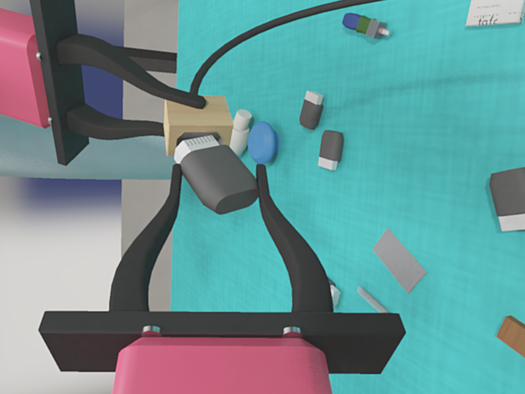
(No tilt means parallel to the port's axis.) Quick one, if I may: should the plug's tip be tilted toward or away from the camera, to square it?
Away
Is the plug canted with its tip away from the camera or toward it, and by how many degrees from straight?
Tip toward the camera, 6°
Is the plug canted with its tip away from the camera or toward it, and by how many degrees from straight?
Tip toward the camera, 6°
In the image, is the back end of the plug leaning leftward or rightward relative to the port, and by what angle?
Rightward, 20°
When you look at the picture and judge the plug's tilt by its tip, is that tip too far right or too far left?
The tip is too far left.
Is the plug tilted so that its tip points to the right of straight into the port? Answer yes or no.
no
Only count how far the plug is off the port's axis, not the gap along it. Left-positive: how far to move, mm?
-2.0 mm
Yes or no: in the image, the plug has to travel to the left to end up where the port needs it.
No
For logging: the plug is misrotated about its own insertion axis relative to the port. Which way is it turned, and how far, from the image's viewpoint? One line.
clockwise 3 degrees
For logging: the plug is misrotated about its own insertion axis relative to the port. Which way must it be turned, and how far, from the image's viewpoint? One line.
counterclockwise 3 degrees
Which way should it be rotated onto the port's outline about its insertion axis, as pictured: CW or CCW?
CCW
